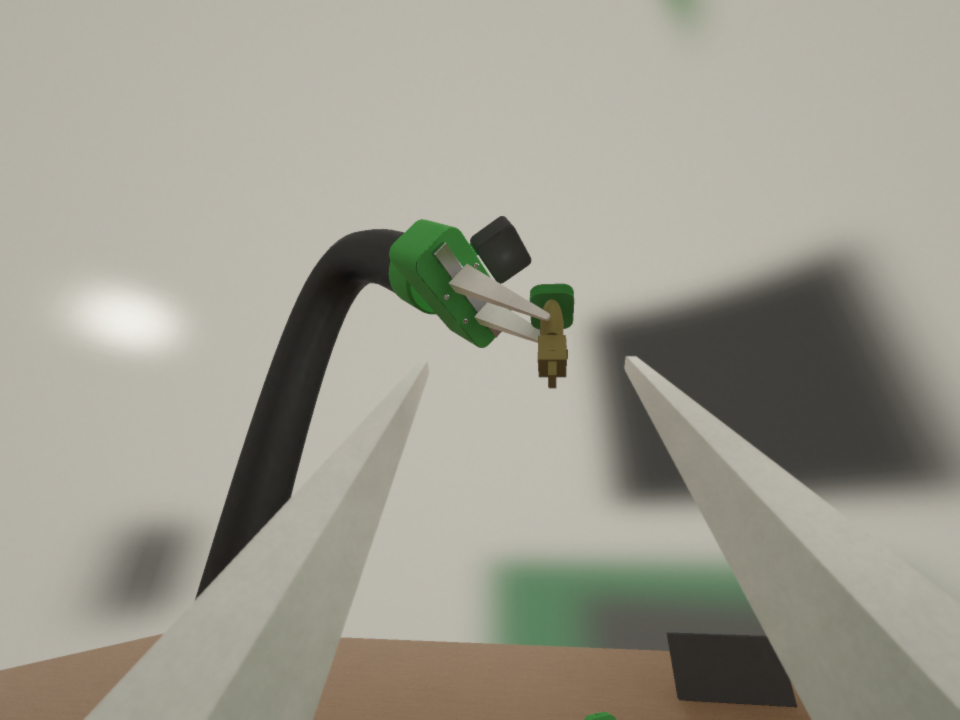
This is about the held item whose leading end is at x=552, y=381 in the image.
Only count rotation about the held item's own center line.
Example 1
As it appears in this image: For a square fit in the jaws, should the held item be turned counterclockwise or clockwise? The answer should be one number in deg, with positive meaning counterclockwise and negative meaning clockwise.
+19

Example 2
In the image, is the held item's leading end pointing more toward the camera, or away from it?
toward
